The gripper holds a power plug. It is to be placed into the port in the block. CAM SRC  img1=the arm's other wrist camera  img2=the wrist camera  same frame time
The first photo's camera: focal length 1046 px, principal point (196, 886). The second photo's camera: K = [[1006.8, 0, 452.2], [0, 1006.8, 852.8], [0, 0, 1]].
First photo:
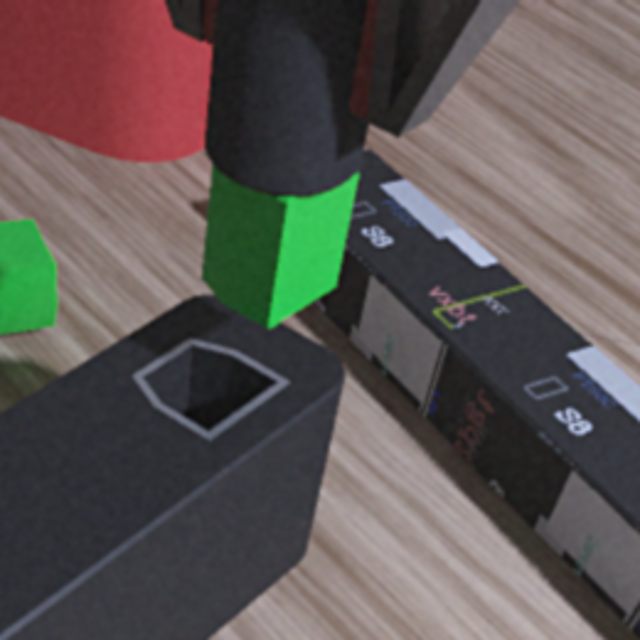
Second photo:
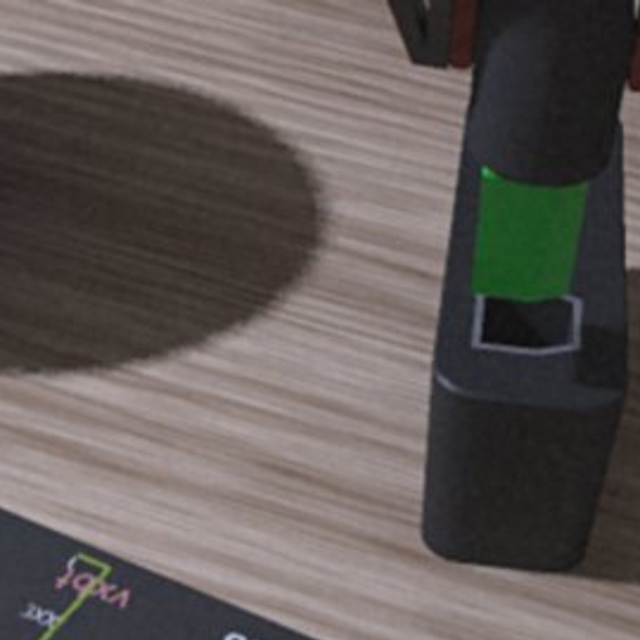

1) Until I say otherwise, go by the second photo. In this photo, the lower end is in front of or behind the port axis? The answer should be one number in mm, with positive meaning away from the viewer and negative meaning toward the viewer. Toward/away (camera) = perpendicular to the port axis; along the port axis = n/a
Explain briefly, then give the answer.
The second photo: lower end at (521, 268), port at (528, 317)
The first photo: lower end at (263, 287), port at (205, 383)
Let g be the gap along the axis, d the offset away from the second photo's camera, and s the offset to the right in the second photo
s ≈ -1.7 mm
In the second photo it looks 5.0 mm out along the axis: 0.85 g + 0.52 d = 5.0
In the first photo it looks 10.5 mm out along the axis: 0.83 g - 0.44 d + 0.35 s = 10.5
Solving: g = 9.9 mm, d = -6.6 mm
Answer: -6.6
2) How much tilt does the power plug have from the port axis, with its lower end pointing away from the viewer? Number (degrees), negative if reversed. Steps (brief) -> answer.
Lower end at (521, 268)
20 mm back along its center line: (548, 76)
If it were straight, that would be at (548, 74)
The difference has a component of 2.2 px toward the viewer
At about 4.59 px/mm, that's 2.2 / 4.59 = 0.5 mm
Its upper end leans asin(0.5 / 20) = 1° that way, so its lower end points away from the viewer
Answer: +1
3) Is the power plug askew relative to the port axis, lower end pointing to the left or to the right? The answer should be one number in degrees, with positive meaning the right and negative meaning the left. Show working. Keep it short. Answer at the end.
Lower end at (521, 268)
20 mm back along its center line: (548, 76)
If it were straight, that would be at (548, 74)
The difference has a component of 0.6 px to the right
At about 9.76 px/mm, that's 0.6 / 9.76 = 0.1 mm
Its upper end leans asin(0.1 / 20) = 0° that way
Answer: 0
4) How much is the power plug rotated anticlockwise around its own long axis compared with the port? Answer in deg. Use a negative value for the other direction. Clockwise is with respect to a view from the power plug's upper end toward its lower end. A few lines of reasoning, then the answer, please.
Across its lower end, its midline runs from (474, 263) to (568, 274)
Matched to the port, that would run from (474, 263) to (568, 274)
So it's rolled about 0°
Answer: 0
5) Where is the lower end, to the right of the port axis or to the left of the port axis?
Left
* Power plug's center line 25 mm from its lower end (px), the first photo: (302, 21)
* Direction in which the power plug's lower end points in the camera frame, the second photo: [-0.08, 0.48, 0.88]
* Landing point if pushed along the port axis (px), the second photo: (510, 346)
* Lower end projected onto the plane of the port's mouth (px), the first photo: (252, 368)
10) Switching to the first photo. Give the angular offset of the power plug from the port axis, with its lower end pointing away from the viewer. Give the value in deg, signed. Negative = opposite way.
-1
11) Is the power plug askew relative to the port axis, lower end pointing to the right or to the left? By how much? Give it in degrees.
Left, 1 degree
